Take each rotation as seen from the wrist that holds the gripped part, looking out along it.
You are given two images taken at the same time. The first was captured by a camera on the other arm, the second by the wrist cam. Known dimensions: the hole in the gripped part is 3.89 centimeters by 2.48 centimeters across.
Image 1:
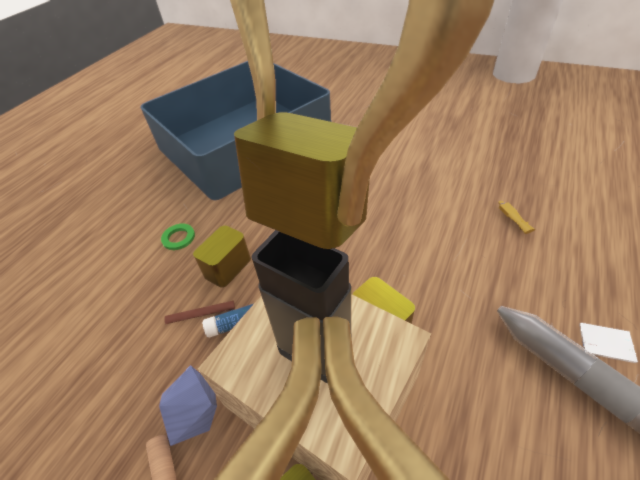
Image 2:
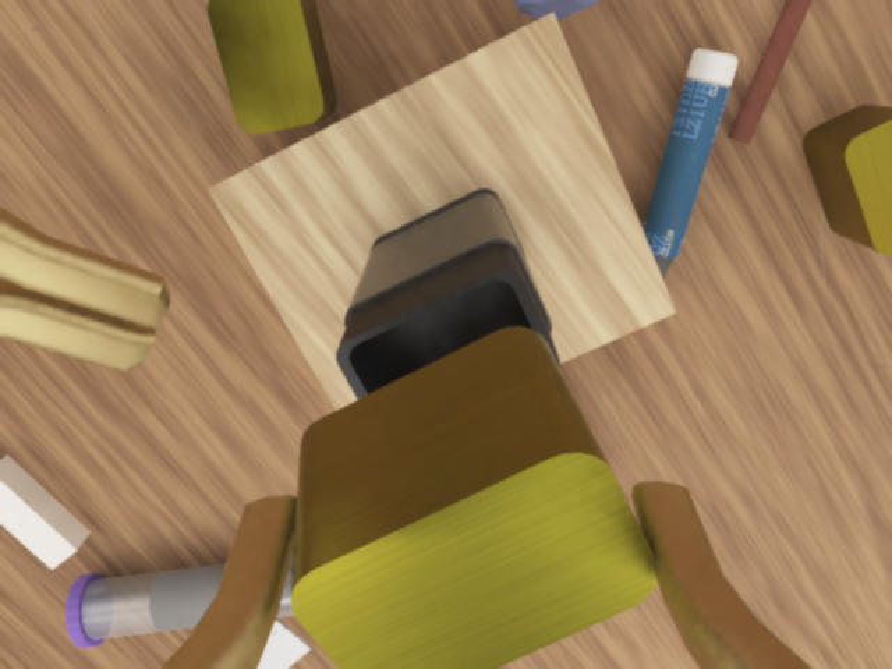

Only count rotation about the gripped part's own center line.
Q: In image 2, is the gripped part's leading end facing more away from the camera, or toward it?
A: Away

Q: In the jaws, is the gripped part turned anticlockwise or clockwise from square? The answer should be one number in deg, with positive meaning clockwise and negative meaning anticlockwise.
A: -24
